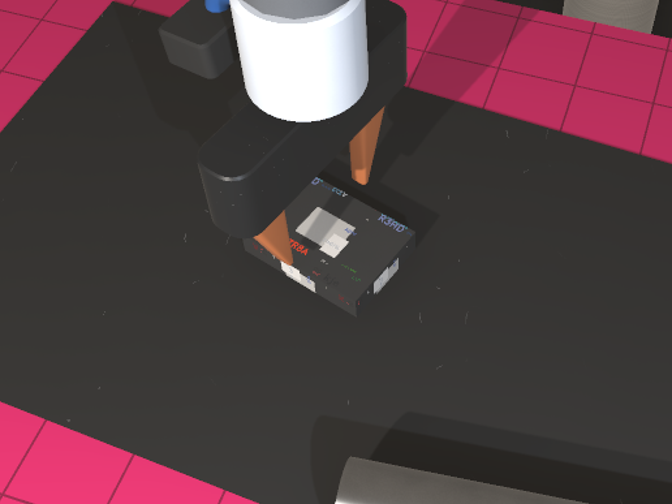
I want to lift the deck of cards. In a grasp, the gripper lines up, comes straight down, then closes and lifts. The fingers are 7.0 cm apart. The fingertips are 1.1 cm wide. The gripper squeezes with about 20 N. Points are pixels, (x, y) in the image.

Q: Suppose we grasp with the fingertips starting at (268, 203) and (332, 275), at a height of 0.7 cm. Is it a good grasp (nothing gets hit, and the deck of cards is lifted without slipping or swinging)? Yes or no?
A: No
